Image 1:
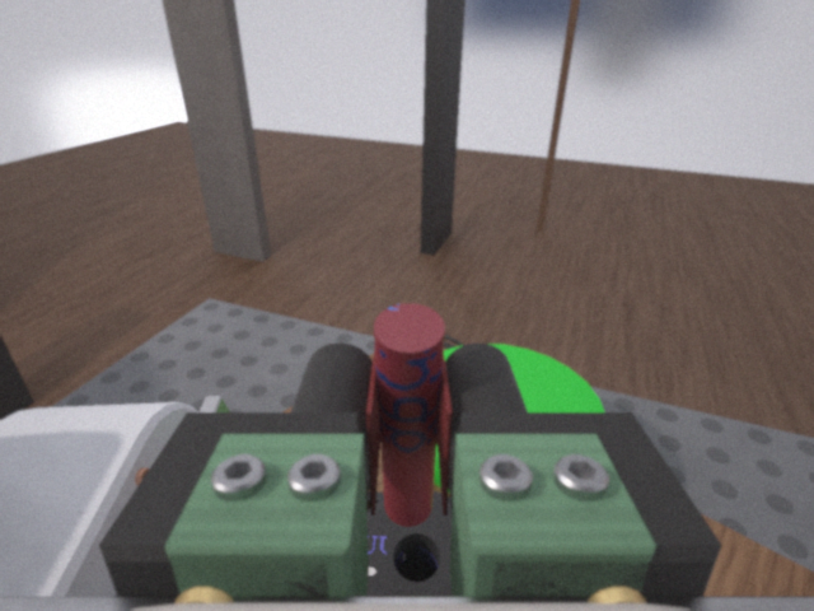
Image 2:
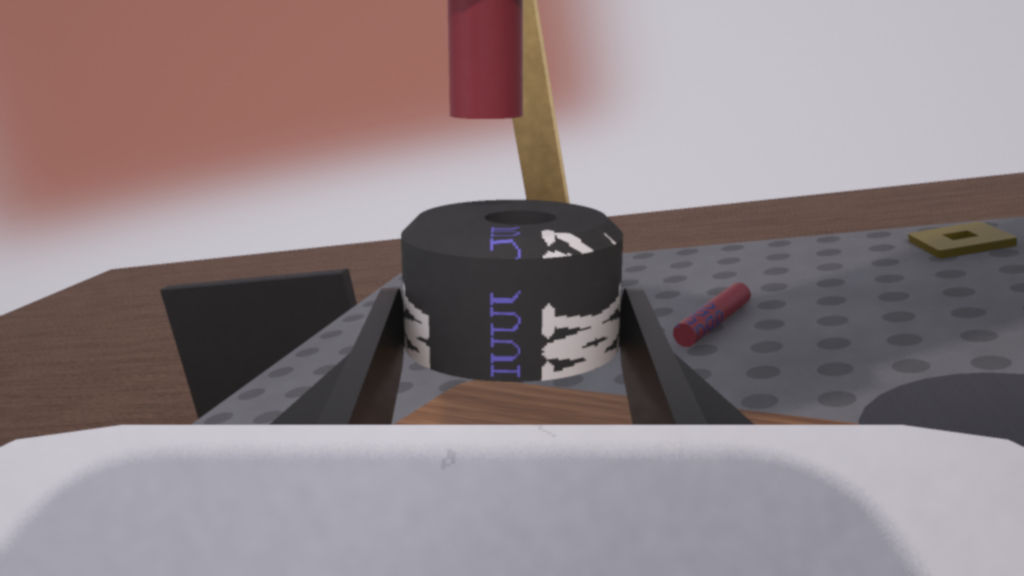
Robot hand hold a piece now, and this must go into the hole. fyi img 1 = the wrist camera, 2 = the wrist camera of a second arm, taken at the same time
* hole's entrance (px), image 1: (416, 556)
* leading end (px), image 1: (408, 503)
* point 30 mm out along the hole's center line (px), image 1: (418, 489)
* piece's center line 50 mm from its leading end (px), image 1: (409, 337)
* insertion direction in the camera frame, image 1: [0.00, 0.75, 0.66]
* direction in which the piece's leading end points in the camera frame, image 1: [0.00, 0.75, 0.66]
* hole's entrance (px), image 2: (520, 217)
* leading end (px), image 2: (486, 115)
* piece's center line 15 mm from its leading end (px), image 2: (485, 4)
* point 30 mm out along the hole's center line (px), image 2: (521, 6)
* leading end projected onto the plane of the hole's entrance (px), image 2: (486, 220)
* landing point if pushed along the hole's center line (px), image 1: (408, 534)
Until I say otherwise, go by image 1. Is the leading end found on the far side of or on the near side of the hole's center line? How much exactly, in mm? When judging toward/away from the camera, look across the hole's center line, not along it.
far side, 5 mm
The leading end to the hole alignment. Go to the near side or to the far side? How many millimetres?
near side, 5 mm
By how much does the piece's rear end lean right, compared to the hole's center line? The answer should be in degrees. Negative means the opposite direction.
0
